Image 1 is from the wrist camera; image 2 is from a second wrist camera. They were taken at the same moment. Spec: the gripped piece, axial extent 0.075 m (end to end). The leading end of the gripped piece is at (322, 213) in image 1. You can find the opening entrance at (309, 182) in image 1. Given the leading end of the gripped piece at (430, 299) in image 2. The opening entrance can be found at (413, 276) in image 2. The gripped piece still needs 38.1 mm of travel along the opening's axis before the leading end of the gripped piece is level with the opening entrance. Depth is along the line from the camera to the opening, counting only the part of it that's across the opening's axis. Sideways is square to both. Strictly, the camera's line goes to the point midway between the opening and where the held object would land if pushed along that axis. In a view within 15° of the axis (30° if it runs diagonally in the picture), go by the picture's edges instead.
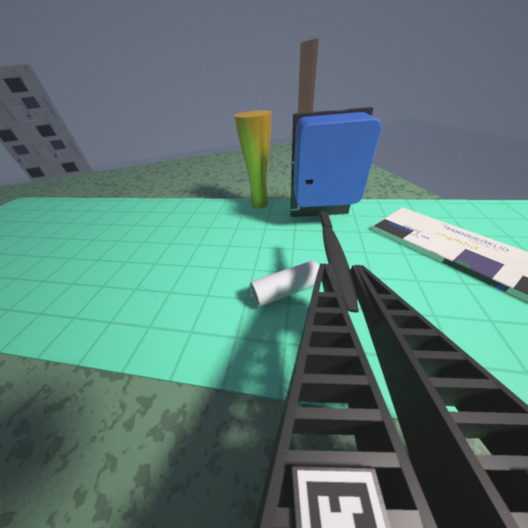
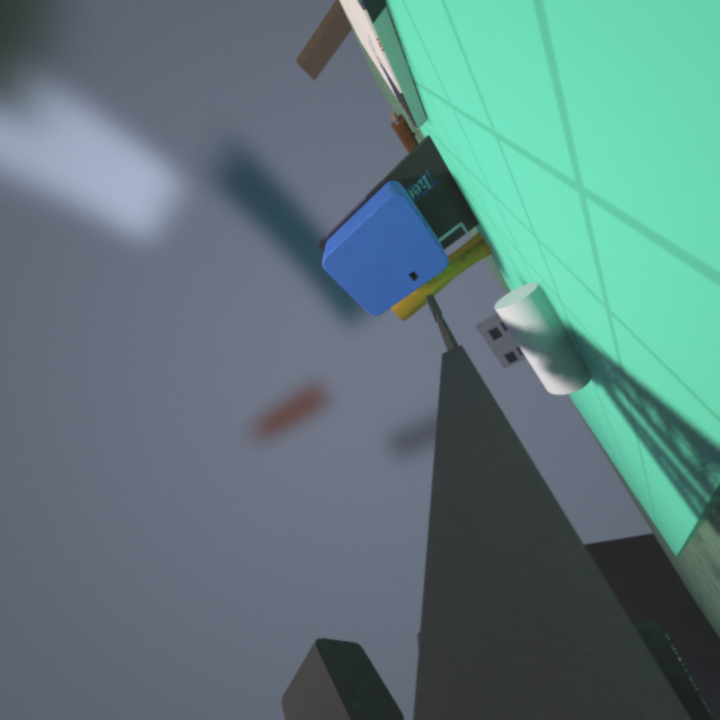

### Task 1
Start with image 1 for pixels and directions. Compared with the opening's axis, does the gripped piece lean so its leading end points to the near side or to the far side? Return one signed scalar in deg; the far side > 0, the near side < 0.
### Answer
-2
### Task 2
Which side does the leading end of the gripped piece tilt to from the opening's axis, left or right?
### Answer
right
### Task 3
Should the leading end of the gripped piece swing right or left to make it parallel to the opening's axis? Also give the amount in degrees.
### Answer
left, 2 degrees
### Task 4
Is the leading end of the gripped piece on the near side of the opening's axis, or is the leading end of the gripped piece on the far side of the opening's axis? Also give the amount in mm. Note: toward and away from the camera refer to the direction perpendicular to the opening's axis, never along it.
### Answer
far side, 7.3 mm
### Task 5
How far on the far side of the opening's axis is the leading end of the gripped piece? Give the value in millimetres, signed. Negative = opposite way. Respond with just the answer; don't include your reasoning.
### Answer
7.3
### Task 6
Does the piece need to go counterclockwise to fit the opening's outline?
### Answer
Yes
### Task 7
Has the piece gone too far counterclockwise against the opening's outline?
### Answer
No
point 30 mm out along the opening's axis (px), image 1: (315, 199)
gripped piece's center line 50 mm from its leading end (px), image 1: (339, 268)
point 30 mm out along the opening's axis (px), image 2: (421, 302)
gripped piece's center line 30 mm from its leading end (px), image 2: (446, 335)
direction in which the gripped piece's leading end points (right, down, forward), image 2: [-0.04, -0.68, 0.73]
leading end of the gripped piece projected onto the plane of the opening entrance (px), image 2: (419, 265)
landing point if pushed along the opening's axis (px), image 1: (313, 189)
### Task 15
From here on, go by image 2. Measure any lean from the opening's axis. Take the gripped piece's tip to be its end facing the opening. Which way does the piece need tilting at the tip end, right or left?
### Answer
Right
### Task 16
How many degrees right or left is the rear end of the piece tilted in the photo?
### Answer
3° right.
